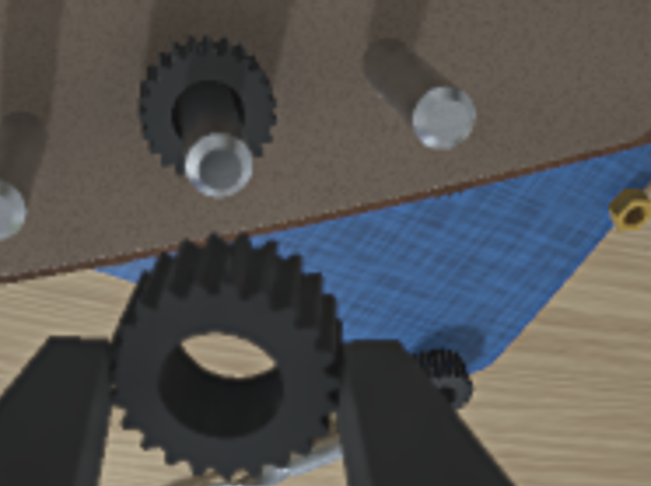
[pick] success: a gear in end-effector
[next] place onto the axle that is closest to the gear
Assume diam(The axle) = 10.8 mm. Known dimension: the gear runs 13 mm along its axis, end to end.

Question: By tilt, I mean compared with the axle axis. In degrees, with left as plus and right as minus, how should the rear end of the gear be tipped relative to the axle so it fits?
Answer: -12°

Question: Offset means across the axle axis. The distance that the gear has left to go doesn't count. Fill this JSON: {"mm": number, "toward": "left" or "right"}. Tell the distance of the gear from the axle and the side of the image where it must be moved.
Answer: {"mm": 2.5, "toward": "right"}

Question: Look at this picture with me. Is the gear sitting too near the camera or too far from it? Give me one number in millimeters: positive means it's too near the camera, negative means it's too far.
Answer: -6.0 mm

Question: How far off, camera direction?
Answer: 6.0 mm too far from the camera.

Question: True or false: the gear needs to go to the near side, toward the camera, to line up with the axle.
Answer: True
